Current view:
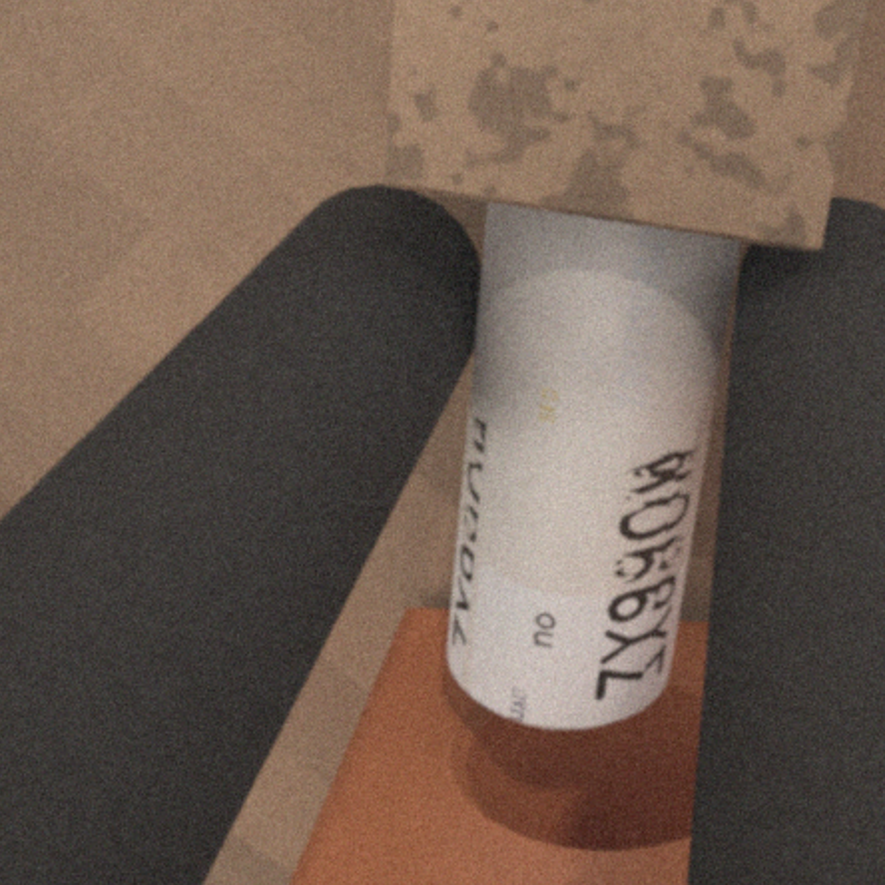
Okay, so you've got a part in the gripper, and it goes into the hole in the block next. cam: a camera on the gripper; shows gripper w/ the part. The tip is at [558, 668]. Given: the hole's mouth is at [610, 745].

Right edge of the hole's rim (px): [752, 742]
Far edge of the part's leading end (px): [560, 612]
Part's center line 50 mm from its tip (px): [642, 10]
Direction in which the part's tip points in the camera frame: [-0.15, 0.89, 0.42]
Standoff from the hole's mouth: 4.5 mm
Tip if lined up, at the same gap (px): [611, 694]
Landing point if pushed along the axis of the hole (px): [558, 718]
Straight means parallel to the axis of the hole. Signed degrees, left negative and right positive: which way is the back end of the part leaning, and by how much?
+6°
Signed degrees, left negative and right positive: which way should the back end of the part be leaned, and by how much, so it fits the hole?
-6°
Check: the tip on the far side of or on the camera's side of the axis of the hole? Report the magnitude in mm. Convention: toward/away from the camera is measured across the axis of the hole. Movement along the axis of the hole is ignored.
Far side, 3.5 mm
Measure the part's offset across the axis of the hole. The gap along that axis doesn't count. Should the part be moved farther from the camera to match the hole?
No
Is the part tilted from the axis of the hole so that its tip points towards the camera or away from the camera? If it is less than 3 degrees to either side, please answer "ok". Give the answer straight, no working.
Away
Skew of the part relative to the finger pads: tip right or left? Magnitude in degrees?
Left, 8 degrees
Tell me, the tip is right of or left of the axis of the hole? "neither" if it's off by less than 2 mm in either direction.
Left
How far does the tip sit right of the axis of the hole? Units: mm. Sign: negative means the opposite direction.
-3.9
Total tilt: 7 degrees
